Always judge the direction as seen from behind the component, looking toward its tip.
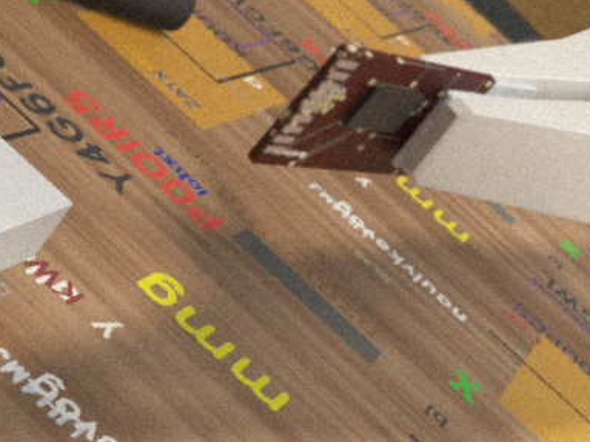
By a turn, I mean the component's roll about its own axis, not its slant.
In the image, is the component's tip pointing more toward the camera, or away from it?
Toward
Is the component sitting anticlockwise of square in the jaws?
Yes
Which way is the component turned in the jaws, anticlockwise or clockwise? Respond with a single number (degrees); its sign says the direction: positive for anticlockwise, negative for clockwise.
4.3
